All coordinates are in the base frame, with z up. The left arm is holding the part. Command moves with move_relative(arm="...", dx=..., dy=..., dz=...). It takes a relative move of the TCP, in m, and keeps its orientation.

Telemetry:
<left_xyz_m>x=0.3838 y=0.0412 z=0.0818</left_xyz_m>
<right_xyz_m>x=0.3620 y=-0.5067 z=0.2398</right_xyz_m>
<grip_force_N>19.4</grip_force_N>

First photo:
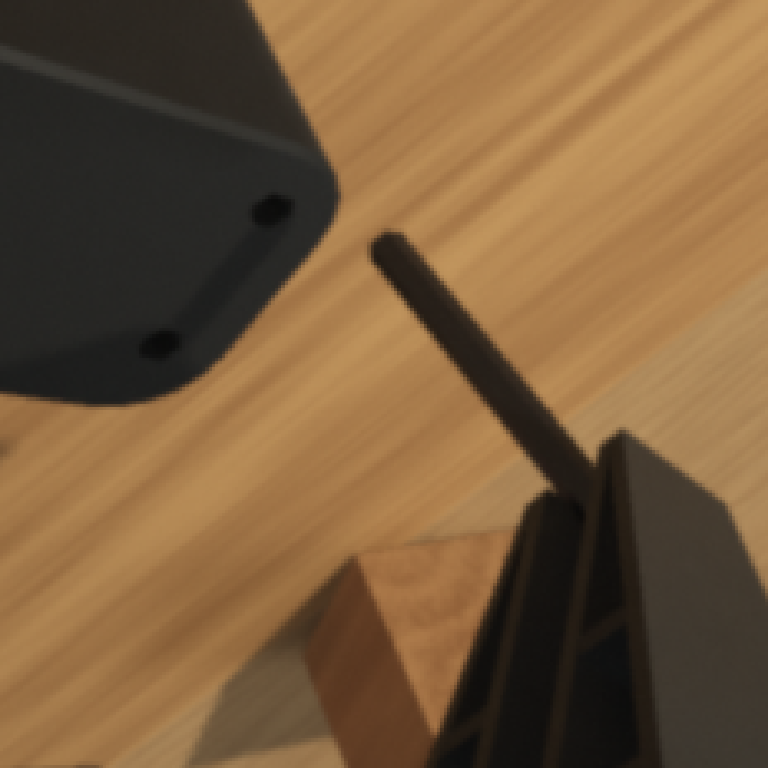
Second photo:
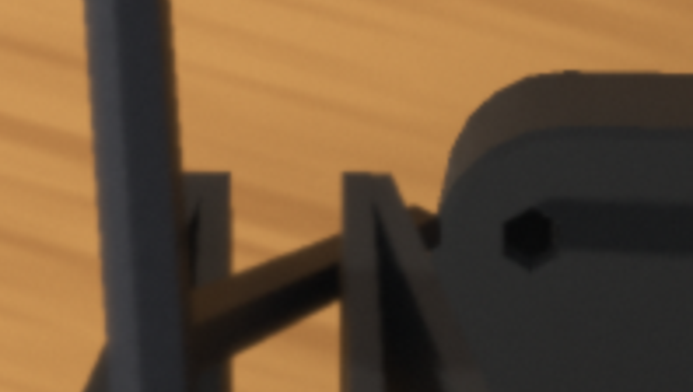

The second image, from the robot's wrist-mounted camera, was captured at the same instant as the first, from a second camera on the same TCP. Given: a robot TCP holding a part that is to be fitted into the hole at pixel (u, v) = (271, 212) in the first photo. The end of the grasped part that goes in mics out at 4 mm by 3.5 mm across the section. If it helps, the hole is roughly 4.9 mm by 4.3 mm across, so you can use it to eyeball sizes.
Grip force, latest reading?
19.4 N

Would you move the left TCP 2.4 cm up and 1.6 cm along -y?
move_relative(arm="left", dx=0.0000, dy=-0.0160, dz=0.0240)
